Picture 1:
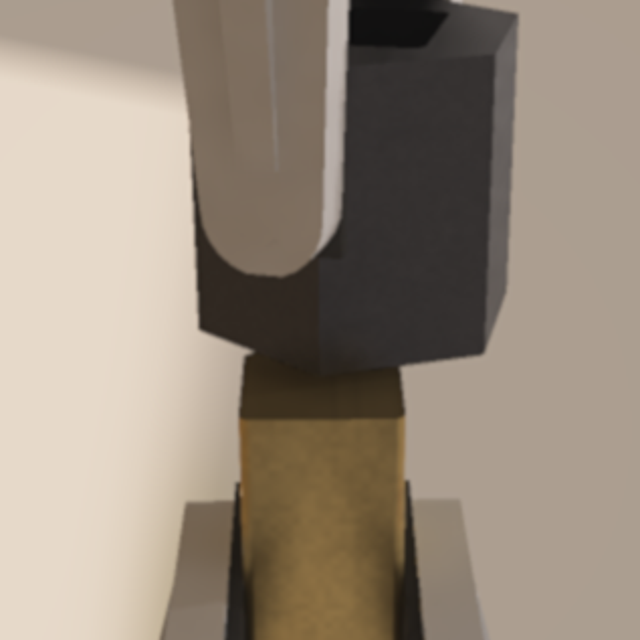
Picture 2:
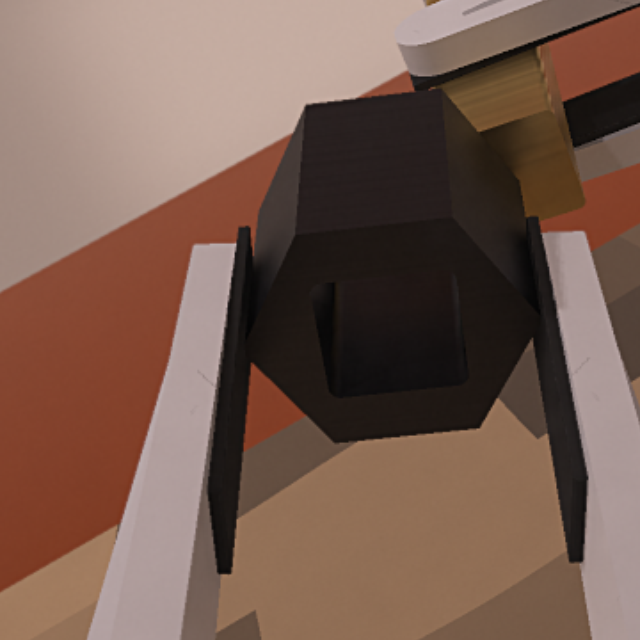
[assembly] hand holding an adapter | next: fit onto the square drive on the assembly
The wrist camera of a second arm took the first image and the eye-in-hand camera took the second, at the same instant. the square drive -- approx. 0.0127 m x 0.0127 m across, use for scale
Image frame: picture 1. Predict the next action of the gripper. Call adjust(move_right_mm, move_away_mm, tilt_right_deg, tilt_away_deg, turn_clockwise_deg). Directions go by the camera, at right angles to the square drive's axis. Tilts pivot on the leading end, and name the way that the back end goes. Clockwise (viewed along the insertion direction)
adjust(-2.9, -12.8, 0, 0, -13)
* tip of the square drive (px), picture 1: [321, 384]
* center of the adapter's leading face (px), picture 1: [356, 313]
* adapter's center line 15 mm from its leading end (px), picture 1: [356, 141]
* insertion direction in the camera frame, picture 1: [0.01, 0.90, 0.44]
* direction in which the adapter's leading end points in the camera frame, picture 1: [0.01, 0.90, 0.44]
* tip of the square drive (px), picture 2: [512, 176]
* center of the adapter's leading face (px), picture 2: [388, 194]
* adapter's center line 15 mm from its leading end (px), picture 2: [389, 276]
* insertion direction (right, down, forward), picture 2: [0.00, -0.50, 0.87]
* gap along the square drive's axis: 0.7 mm
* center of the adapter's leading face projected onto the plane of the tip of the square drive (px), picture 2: [388, 190]
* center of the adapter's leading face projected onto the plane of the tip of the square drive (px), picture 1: [356, 321]

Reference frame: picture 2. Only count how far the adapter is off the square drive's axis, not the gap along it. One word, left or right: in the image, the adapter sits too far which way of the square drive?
left

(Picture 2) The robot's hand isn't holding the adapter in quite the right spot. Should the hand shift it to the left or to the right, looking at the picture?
It should shift it to the right.
